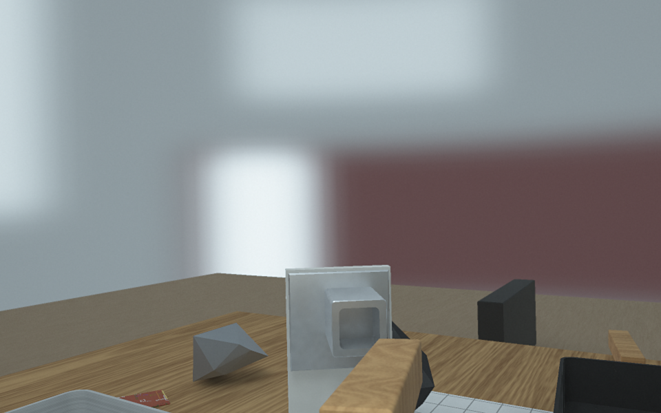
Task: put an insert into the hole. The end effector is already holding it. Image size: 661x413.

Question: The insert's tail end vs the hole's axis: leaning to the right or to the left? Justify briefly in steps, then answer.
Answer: Leading end at [399, 360]
50 mm back along its center line: [384, 391]
If it were straight, that would be at [432, 403]
The difference has a component of 46.4 px to the left
At about 2.8 px/mm, that's 46.4 / 2.8 = 16.6 mm
Its tail end leans asin(16.6 / 50) = 19° that way, so its leading end points to the right
=> left
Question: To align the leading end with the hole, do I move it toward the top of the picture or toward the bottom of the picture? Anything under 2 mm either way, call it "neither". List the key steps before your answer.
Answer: Leading end at [399, 360], hole at [359, 328]
Gap along the axis ≈ 50.9 mm
Pushed straight in, it lands at [378, 332]
Its miss has a component of 5.0 px toward the bottom of the picture
Scale that way ≈ 1.84 px/mm
Offset = 5.0 / 1.84 = 2.7 mm
=> up
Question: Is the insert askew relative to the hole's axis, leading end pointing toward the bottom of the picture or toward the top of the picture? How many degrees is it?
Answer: 4° down
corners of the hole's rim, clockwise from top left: [338, 308], [379, 306], [380, 347], [339, 349]
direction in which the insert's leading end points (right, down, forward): [0.24, 0.08, 0.97]
